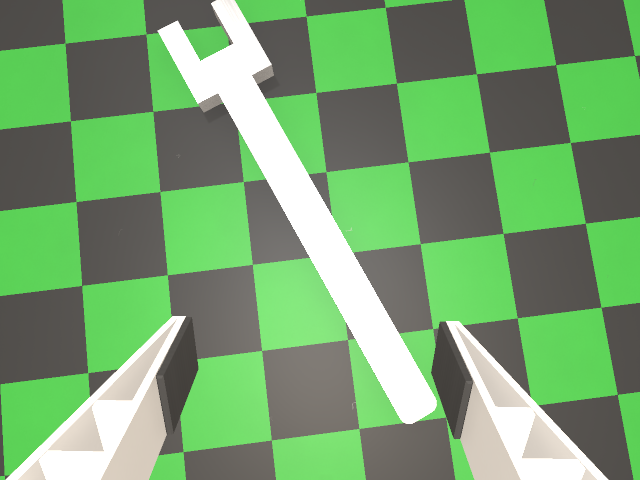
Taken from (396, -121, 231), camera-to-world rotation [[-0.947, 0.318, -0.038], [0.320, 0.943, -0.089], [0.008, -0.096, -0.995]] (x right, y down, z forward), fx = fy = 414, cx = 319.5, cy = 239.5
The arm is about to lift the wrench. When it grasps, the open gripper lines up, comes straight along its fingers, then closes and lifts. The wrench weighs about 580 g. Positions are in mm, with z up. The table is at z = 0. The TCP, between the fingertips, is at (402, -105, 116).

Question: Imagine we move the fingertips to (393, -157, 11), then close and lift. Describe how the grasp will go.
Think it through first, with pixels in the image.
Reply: Open fingertips: (240, 214) and (361, 217)
Their height above the table: 11 mm
Way in: clear.
The fingers overlap it by 7 mm from their tips.
They meet a corner or a slope.
That's too steep for friction to hold.
Answer: It slips out of the fingers as they lift.

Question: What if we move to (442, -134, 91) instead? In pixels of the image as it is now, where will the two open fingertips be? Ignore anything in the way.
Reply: (78, 286) and (272, 290)

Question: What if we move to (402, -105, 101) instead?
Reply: (210, 335) and (420, 339)

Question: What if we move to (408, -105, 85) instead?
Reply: (205, 335) and (393, 338)

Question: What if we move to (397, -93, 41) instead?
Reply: (262, 340) and (406, 342)
